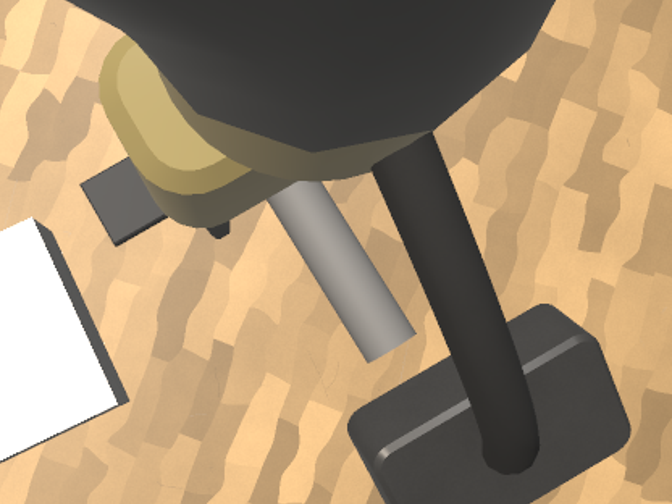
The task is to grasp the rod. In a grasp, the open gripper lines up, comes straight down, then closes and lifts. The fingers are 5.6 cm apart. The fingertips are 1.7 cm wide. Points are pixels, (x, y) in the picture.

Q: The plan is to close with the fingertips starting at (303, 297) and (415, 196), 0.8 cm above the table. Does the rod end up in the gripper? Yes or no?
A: Yes
